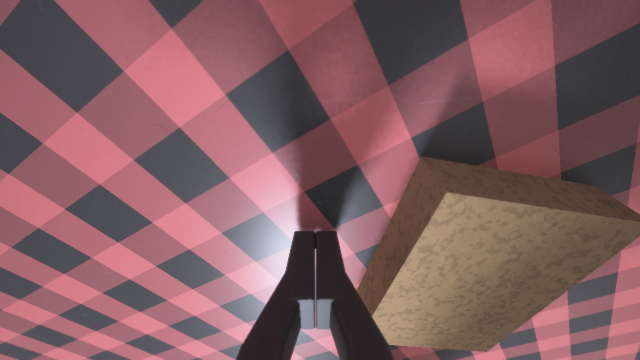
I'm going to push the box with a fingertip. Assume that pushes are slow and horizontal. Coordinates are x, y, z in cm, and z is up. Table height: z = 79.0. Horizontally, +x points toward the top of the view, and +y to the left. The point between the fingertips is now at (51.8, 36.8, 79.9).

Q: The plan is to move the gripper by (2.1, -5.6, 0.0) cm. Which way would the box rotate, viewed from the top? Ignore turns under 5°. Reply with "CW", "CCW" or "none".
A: CW
